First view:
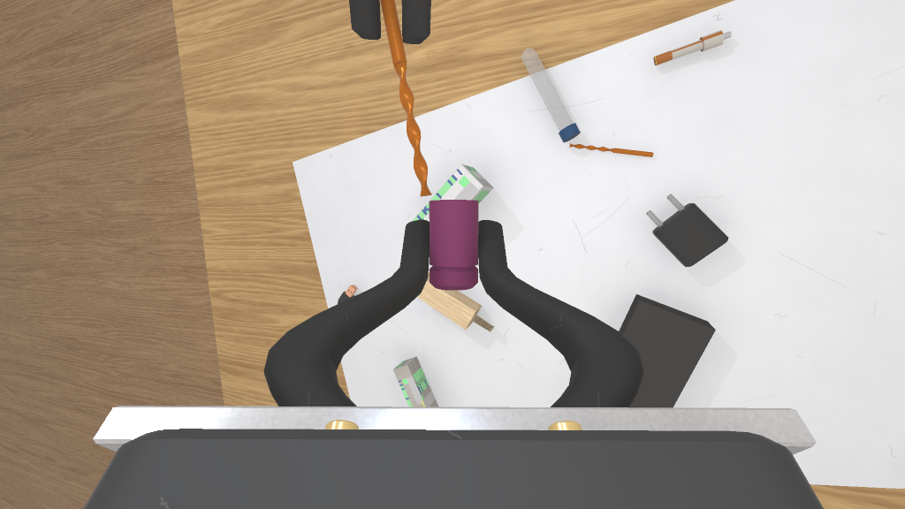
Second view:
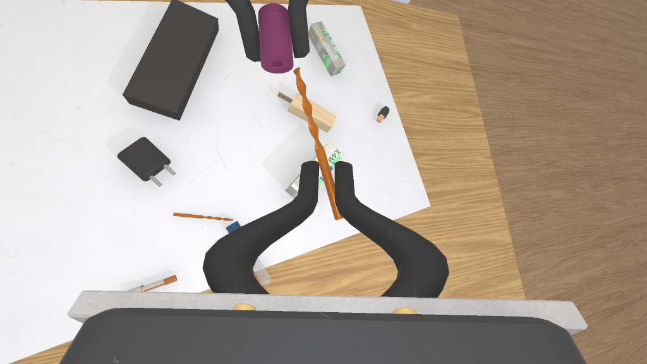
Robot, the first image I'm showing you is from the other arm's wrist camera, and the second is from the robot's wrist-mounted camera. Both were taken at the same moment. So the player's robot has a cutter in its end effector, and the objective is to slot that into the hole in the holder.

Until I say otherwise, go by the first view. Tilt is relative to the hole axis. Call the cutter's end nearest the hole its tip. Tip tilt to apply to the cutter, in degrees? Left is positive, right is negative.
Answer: +11°

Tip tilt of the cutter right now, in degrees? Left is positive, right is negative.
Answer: -11°

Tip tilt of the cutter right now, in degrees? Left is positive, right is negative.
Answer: -11°

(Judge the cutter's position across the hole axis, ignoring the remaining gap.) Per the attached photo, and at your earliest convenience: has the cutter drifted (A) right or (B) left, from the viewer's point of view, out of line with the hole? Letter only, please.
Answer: B

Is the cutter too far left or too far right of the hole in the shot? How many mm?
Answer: Left, 7.7 mm

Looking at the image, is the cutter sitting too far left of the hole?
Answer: Yes

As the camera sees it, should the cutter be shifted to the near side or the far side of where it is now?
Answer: the near side
